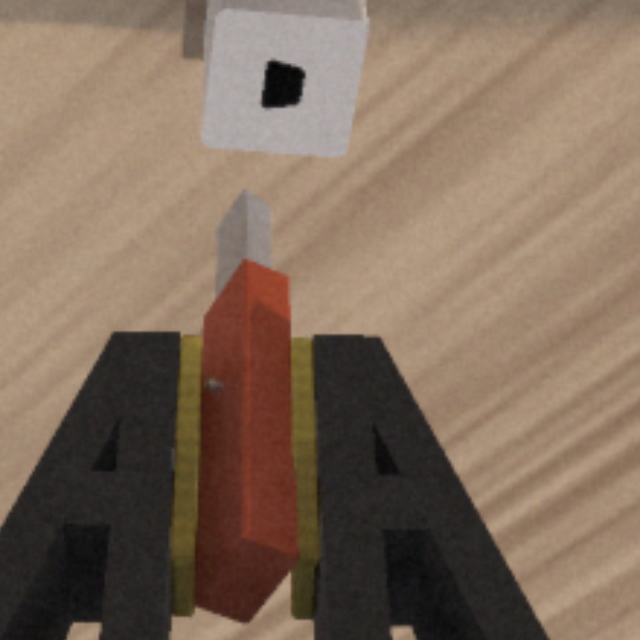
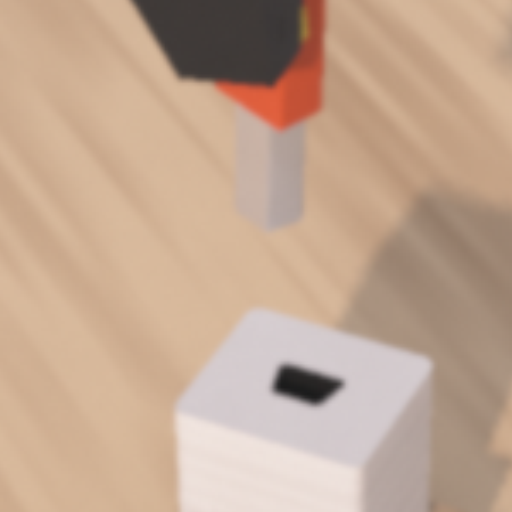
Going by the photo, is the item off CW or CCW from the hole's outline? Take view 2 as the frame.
It's off 22° CW.
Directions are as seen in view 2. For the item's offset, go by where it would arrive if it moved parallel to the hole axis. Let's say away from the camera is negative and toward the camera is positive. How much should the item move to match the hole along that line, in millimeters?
+3.8 mm
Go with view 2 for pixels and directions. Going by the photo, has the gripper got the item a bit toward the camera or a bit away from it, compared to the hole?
A bit away from the camera, 3.8 mm.
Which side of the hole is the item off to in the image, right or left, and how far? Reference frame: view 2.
Left, 2.2 mm
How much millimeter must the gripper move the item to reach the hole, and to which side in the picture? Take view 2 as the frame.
2.2 mm to the right
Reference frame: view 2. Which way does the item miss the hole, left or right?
left
